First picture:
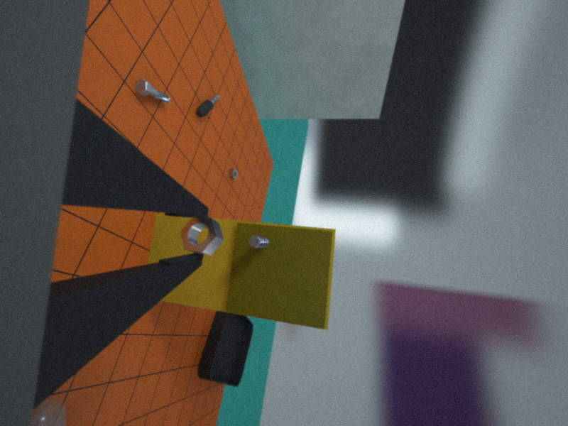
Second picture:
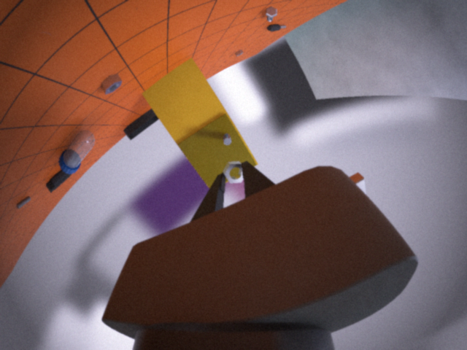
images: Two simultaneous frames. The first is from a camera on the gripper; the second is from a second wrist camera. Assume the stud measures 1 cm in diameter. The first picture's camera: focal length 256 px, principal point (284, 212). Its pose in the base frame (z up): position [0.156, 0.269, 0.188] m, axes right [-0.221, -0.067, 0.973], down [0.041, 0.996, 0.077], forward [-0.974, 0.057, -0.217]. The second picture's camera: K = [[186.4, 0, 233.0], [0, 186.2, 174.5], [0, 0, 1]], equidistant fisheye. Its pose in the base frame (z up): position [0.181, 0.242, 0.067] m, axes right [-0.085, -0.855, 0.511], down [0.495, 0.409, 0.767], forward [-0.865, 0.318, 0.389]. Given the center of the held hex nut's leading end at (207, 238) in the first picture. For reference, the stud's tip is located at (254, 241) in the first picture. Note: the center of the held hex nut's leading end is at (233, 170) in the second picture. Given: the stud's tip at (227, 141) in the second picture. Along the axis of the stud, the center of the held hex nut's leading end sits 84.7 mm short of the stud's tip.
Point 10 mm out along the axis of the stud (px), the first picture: (250, 241)
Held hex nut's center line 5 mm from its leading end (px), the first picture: (201, 235)
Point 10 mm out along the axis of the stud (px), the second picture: (227, 143)
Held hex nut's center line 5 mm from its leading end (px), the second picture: (234, 172)
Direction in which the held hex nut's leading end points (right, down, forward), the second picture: [-0.22, -0.29, 0.93]
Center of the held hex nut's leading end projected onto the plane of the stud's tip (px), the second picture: (228, 144)
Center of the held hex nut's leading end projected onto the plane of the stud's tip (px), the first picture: (259, 243)

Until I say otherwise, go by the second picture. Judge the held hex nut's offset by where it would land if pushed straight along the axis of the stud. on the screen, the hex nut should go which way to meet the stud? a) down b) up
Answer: b

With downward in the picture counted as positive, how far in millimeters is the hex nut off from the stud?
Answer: +4 mm

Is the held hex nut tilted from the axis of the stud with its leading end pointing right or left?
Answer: Left

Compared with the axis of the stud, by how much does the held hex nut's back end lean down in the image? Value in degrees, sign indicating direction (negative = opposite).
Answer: -6.8
